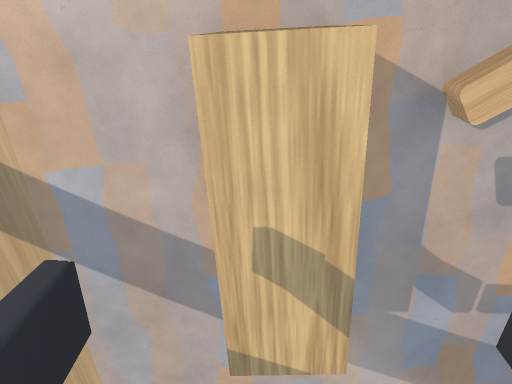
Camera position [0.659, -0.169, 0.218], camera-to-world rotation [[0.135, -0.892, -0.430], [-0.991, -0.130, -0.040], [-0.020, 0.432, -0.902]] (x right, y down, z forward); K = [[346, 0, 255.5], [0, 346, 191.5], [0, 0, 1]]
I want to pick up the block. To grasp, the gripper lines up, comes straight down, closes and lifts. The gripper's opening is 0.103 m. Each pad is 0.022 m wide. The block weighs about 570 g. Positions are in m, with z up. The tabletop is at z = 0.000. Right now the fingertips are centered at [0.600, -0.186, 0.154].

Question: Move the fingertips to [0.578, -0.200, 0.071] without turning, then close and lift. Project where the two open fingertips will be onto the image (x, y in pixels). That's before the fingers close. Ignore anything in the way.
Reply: [196, 213] and [407, 220]

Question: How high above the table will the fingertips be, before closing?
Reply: 0.071 m

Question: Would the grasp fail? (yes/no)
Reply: no

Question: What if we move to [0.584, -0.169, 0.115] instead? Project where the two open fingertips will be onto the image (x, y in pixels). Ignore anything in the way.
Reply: [90, 249] and [374, 258]

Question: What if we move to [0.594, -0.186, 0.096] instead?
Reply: [152, 206] and [410, 215]

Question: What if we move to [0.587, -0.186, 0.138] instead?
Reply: [111, 291] and [457, 303]
